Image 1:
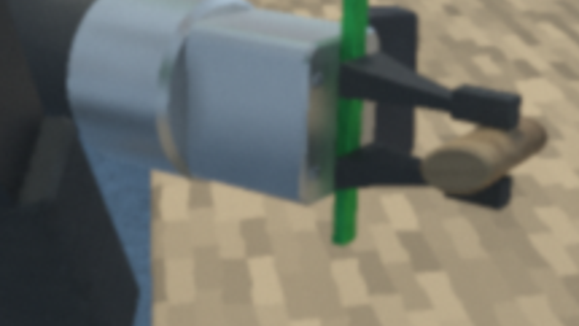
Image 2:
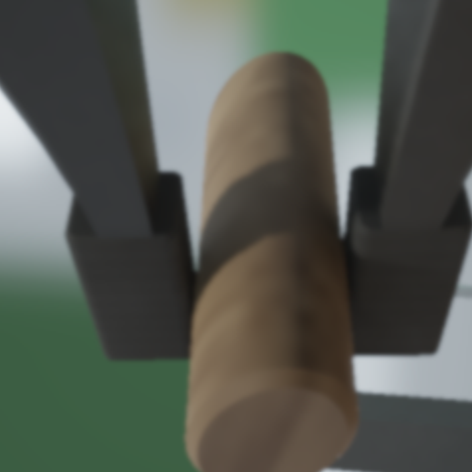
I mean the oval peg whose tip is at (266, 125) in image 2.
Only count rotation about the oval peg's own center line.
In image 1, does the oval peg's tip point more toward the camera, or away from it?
toward
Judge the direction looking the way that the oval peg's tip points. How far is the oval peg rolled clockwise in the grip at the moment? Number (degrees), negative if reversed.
13.2
